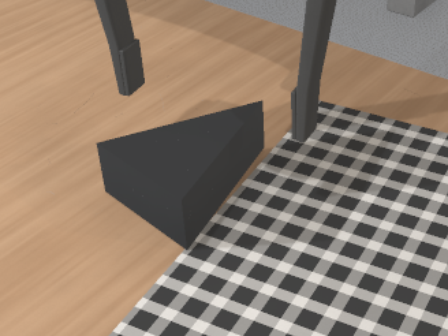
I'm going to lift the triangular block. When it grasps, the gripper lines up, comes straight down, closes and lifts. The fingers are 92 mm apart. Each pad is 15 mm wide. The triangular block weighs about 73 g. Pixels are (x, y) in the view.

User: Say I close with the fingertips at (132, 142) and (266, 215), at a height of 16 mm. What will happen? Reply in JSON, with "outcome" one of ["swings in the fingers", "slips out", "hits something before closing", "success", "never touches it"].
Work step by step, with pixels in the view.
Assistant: Way in: clear.
The fingers overlap it by 15 mm from their tips.
Width at the pads: 48 mm
Once gripped, the pads press on it about 20° from head-on.
Weight: about 73 g
Center of mass: (184, 169), 2 mm horizontally from the middle of where it's gripped
The pads can hold that.
Answer: {"outcome": "success"}
